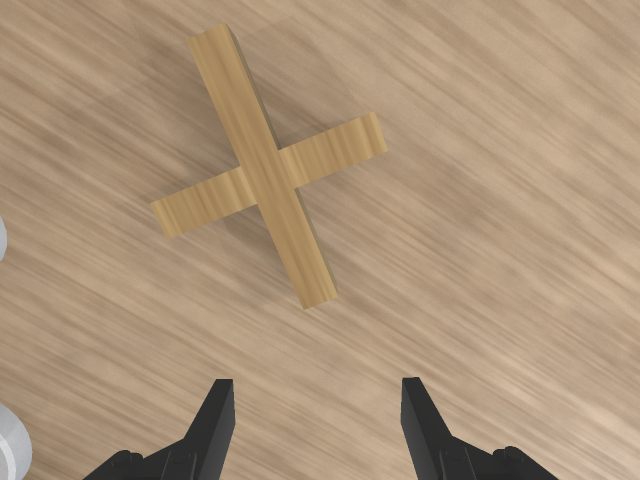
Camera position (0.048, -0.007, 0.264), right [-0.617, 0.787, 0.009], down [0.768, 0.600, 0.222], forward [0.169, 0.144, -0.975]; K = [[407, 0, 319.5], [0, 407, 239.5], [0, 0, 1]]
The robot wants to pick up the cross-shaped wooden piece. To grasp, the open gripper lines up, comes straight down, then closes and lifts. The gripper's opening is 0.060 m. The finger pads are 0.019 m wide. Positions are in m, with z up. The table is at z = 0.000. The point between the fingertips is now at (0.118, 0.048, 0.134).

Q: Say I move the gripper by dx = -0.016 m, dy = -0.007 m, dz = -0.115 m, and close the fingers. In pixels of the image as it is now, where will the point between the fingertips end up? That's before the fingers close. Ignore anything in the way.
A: (324, 265)

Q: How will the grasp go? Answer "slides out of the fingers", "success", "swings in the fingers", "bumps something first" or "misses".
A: success
